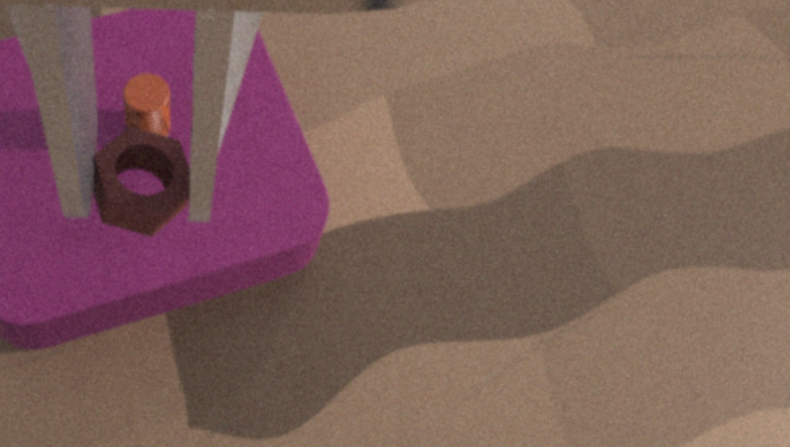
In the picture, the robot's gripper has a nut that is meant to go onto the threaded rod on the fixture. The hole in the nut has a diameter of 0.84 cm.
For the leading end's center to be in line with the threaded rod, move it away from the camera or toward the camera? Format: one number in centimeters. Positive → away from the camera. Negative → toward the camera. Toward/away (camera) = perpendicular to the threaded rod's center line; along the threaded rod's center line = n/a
2.24

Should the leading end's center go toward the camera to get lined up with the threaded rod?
no

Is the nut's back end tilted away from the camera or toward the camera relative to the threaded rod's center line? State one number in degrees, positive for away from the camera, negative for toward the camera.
5.5

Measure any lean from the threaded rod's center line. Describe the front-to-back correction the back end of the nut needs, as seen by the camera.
Leaning toward the camera
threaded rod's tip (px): x=146, y=92
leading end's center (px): x=137, y=193
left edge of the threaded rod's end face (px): x=123, y=93
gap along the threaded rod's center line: 0.85 cm
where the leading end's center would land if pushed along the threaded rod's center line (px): x=139, y=217
